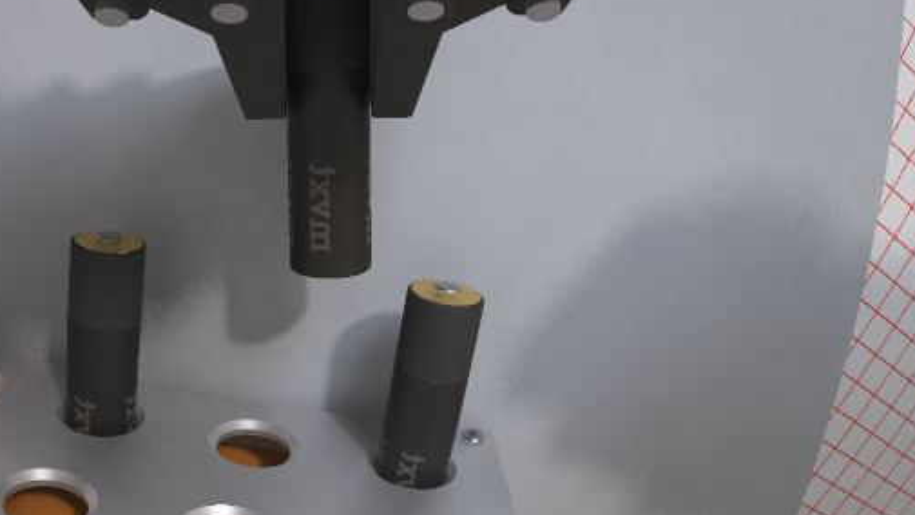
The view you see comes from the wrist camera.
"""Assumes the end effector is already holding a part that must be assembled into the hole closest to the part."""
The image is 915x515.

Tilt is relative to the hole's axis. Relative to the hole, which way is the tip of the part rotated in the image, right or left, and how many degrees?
Right, 9 degrees
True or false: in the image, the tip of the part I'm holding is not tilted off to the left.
True
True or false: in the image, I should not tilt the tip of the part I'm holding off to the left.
False
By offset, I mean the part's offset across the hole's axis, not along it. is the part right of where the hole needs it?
yes
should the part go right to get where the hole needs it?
no
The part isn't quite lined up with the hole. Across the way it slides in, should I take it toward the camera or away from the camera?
away
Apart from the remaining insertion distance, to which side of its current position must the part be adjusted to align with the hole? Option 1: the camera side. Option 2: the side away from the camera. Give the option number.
2
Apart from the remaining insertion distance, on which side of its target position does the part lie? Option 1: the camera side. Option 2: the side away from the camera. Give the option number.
1
